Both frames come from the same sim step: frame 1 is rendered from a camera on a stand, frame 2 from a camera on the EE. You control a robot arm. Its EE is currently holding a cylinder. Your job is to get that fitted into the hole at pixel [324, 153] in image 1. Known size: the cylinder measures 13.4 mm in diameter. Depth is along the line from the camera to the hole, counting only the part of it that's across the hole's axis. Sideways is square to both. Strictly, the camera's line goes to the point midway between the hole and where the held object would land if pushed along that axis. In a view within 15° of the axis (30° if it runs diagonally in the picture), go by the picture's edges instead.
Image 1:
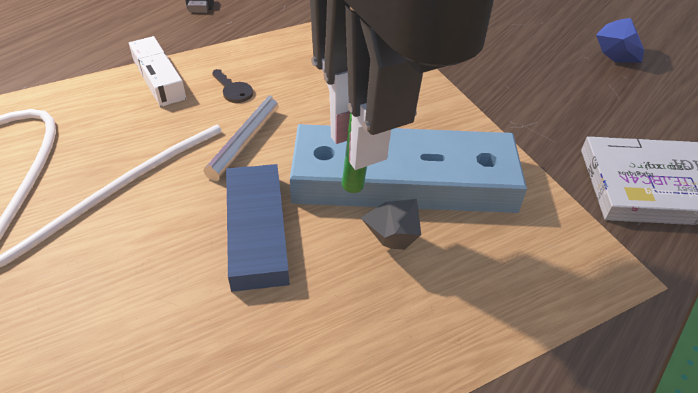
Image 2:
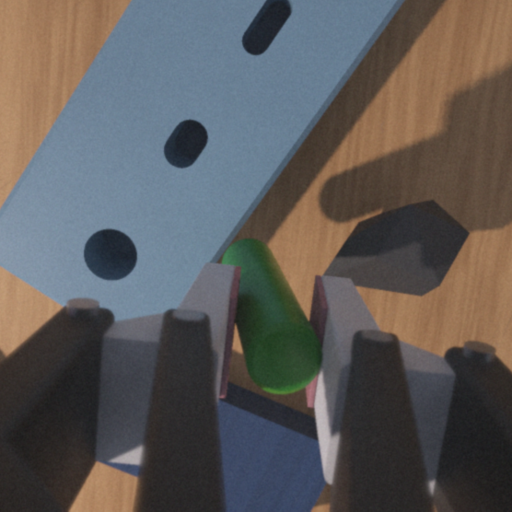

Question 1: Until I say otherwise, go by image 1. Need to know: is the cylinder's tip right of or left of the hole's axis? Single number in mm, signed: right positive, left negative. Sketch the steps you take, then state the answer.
Tip at (352, 185), hole at (324, 153)
Gap along the axis ≈ 1.8 mm
Pushed straight in, it lands at (352, 187)
Its miss has a component of 28.8 px right
Scale that way ≈ 1.63 px/mm
Offset = 28.8 / 1.63 = 17.7 mm
So: 17.7

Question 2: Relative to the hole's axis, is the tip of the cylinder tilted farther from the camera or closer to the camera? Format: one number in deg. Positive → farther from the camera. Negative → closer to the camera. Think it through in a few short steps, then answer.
If it were straight, the cylinder would be seen about 45° from end-on
It's seen about 38° from end-on
Its tail end leans 45 - 38 = 7° closer to the camera, so its tip points farther from the camera
So: 7

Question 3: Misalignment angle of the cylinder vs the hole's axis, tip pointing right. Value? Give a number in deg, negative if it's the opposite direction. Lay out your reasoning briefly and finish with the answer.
Tip at (352, 185)
10 mm back along its center line: (354, 174)
If it were straight, that would be at (353, 173)
The difference has a component of 1.1 px right
At about 1.72 px/mm, that's 1.1 / 1.72 = 0.6 mm
Its tail end leans asin(0.6 / 10) = 3° that way, so its tip points left
So: -3

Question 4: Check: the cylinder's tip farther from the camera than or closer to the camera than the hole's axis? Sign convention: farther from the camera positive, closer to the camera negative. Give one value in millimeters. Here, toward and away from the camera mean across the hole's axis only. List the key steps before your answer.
Image 1: tip at (352, 185), hole at (324, 153)
Image 2: tip at (247, 263), hole at (110, 254)
Let g be the gap along the axis, d the offset away from image 1's camera, and s the offset to the right in image 1
s ≈ 17.7 mm
In image 1 it looks -19.1 mm out along the axis: 0.74 g + 0.67 d - 0.02 s = -19.1
In image 2 it looks 26.8 mm across the axis (right is positive): -0.99 d - 0.16 s = 26.8
Solving: g = 1.8 mm, d = -29.9 mm
So: -29.9

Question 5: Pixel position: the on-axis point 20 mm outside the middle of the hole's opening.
(323, 128)

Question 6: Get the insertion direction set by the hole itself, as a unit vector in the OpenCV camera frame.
[-0.03, 0.69, 0.73]

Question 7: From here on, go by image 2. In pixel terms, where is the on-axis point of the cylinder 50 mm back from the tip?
(276, 338)

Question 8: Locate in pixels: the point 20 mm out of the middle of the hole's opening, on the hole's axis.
(90, 277)

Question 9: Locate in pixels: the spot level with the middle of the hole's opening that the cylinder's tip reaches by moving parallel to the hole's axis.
(248, 261)
